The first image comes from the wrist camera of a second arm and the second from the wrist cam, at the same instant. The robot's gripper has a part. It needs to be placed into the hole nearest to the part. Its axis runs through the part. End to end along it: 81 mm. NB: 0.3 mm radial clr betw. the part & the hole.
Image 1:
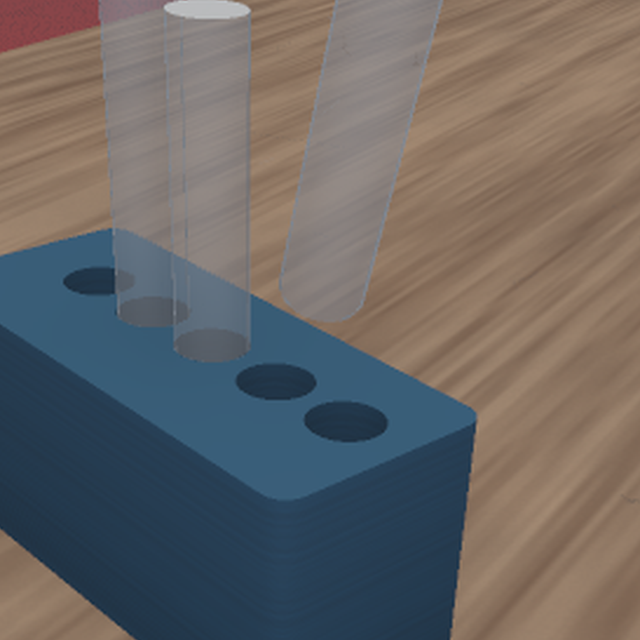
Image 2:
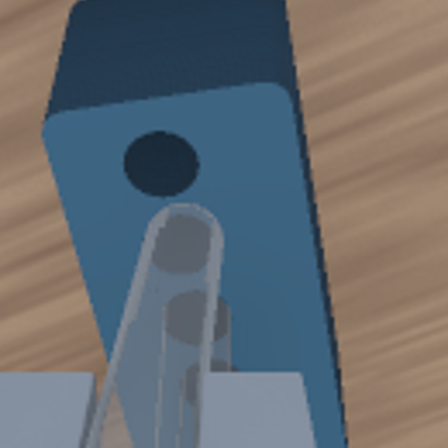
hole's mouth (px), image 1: (346, 421)
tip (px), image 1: (320, 297)
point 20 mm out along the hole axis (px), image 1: (353, 275)
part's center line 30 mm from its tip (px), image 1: (374, 62)
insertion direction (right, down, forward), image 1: [-0.04, 0.80, 0.60]
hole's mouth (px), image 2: (161, 165)
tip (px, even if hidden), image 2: (185, 238)
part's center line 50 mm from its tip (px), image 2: (154, 398)
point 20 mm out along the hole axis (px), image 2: (154, 240)
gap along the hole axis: 17 mm
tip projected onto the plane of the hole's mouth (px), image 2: (188, 172)
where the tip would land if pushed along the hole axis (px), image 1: (315, 423)
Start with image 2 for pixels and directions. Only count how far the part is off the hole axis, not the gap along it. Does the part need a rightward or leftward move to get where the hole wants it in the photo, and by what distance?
Leftward, 4 mm
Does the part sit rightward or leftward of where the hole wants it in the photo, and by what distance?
Rightward, 4 mm
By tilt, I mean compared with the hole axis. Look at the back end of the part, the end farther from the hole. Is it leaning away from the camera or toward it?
Toward it
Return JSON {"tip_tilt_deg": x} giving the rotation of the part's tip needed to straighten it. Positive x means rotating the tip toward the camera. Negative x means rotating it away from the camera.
{"tip_tilt_deg": 14.4}
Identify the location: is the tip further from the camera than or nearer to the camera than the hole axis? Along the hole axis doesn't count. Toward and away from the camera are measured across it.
further
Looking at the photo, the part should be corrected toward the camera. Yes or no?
Yes
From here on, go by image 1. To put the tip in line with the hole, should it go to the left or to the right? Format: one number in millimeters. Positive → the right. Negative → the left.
4
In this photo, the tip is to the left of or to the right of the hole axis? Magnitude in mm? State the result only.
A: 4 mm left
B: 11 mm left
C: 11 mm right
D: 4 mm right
A
